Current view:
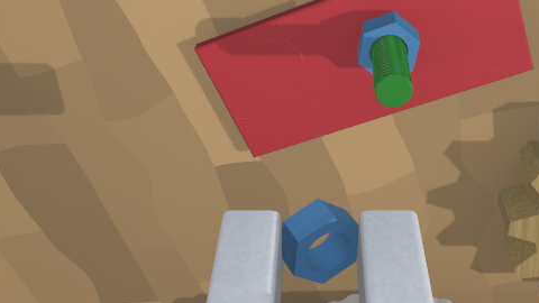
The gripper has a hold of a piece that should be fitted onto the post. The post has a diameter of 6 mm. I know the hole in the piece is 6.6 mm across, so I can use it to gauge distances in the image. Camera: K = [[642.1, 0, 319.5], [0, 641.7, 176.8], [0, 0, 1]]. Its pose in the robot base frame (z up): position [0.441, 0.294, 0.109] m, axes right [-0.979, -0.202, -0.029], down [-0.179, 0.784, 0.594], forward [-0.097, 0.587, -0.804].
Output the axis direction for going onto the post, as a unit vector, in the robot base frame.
[0.00, 0.00, -1.00]
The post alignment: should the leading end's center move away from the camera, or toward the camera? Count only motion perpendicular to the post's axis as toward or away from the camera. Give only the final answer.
Toward
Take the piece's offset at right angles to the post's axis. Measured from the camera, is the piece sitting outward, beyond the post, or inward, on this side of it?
Outward
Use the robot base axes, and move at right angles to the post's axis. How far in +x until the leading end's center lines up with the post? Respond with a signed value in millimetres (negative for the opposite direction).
-9.5
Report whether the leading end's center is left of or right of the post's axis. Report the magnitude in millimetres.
12.5 mm left
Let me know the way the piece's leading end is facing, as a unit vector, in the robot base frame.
[0.46, 0.12, -0.88]
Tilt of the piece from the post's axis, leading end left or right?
Left
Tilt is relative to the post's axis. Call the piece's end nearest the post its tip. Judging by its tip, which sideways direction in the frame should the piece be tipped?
Right
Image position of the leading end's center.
(311, 230)
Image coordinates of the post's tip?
(393, 91)
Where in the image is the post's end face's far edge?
(393, 108)
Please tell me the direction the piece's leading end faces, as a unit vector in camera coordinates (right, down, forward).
[-0.45, -0.51, 0.73]
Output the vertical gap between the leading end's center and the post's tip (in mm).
20.0
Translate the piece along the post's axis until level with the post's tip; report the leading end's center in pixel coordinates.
(316, 150)
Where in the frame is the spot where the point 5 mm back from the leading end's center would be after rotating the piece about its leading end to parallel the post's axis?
(310, 255)
